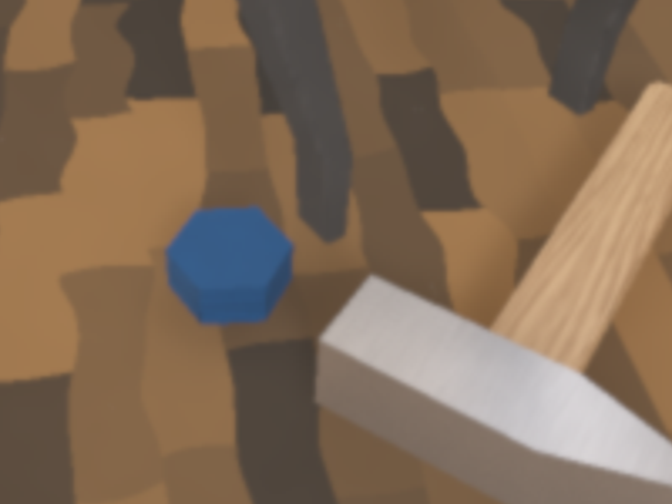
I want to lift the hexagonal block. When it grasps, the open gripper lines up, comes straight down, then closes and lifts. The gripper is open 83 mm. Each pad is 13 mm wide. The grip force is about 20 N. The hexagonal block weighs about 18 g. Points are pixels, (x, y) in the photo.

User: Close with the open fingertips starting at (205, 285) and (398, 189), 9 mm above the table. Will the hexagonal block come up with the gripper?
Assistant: No
